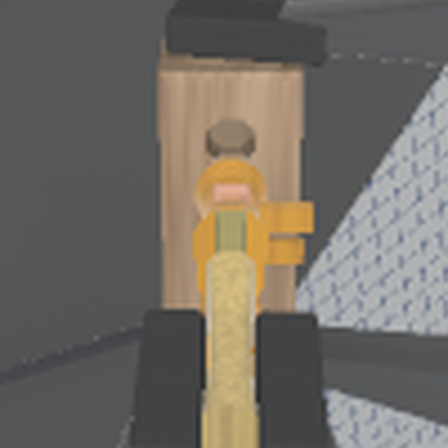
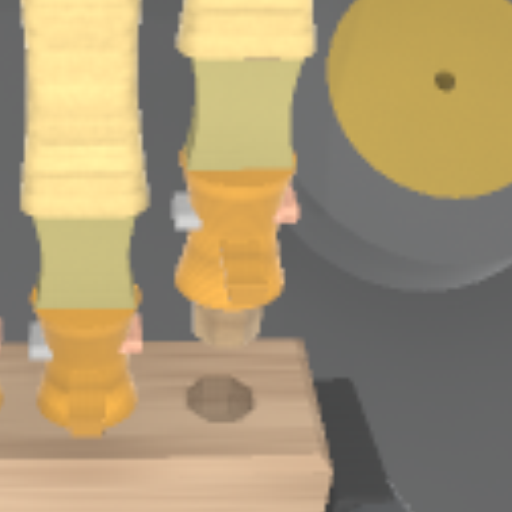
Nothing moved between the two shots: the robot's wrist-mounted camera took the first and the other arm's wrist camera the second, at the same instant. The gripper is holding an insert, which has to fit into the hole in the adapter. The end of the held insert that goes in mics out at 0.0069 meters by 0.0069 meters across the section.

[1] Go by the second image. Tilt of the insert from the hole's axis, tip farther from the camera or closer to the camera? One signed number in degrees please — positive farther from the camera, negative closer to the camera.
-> 0.1
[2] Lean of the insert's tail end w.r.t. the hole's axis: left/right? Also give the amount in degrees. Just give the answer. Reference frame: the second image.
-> 0.0°
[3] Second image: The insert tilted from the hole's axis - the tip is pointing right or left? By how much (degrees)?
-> 0.0°
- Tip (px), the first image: (231, 174)
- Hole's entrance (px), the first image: (231, 143)
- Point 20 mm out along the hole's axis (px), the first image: (230, 205)
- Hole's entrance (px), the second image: (220, 396)
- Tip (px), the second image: (225, 327)
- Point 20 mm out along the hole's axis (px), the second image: (233, 251)
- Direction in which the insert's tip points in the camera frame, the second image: [0.04, 0.81, 0.58]
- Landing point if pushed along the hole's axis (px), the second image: (218, 396)
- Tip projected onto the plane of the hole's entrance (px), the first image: (231, 144)
